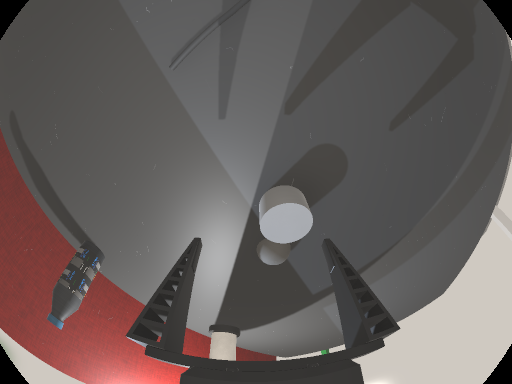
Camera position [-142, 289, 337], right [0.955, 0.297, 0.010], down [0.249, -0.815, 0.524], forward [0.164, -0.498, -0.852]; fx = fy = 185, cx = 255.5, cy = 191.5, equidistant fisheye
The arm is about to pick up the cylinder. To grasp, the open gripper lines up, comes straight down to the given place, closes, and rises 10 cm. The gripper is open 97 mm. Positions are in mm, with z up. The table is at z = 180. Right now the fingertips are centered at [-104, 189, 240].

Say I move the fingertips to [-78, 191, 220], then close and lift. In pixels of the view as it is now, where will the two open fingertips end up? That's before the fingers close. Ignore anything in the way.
[235, 230] and [339, 229]

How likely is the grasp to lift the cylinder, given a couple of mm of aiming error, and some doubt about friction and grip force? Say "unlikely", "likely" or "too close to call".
unlikely

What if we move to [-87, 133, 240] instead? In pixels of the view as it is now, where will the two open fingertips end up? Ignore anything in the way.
[213, 280] and [308, 280]

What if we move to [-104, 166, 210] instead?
[205, 234] and [302, 236]
